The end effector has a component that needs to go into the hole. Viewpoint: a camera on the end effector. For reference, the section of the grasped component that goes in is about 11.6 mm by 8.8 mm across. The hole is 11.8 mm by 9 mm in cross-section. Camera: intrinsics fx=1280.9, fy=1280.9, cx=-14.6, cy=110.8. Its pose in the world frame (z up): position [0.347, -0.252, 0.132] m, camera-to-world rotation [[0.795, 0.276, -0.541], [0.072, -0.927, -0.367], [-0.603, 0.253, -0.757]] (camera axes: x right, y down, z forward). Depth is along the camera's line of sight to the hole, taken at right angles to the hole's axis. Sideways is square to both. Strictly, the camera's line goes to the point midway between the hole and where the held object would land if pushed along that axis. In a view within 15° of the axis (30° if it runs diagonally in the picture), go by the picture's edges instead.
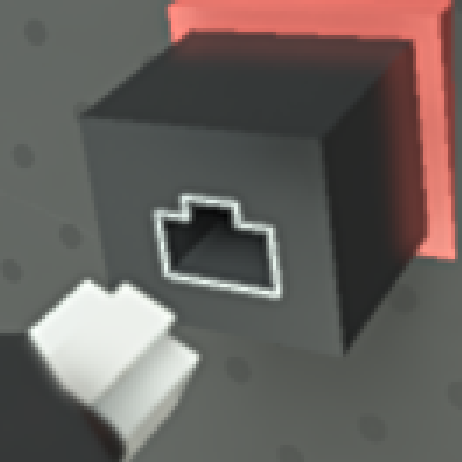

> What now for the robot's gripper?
Twist the component 28° counterclockwise, as seen from its back end. Shift the component 1.9 mm to the far side. Then slide it straight in.
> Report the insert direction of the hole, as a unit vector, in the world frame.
[-0.03, 0.16, -0.99]
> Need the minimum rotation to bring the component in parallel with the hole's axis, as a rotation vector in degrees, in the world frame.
[2, 0, 0]
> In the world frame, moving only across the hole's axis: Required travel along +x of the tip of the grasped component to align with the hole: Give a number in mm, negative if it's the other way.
-0.9
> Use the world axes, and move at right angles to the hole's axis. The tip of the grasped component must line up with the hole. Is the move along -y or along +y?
-y
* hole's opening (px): (217, 252)
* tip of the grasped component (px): (132, 341)
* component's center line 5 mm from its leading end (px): (103, 371)
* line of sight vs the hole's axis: 41°
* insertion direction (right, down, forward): [0.58, -0.41, 0.71]
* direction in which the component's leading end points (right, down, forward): [0.58, -0.38, 0.72]
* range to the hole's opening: 12.9 cm
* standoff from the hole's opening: 18.3 mm
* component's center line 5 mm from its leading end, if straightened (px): (103, 373)
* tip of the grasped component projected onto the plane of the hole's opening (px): (226, 241)
